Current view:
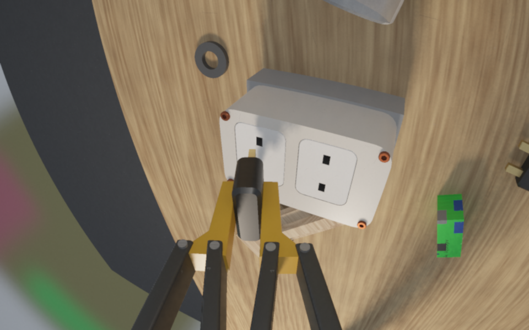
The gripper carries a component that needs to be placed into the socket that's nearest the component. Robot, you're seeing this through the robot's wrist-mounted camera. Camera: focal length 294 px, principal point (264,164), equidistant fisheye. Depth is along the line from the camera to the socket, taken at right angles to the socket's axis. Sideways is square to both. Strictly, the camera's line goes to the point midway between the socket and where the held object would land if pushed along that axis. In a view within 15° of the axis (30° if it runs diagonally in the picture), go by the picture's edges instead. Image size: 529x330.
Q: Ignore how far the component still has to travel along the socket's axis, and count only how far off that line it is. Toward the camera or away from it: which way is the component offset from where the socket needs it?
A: Away

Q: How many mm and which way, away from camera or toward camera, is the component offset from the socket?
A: 2.5 mm away from the camera.

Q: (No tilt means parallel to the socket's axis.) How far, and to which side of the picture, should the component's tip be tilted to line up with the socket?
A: 20.3° to the right
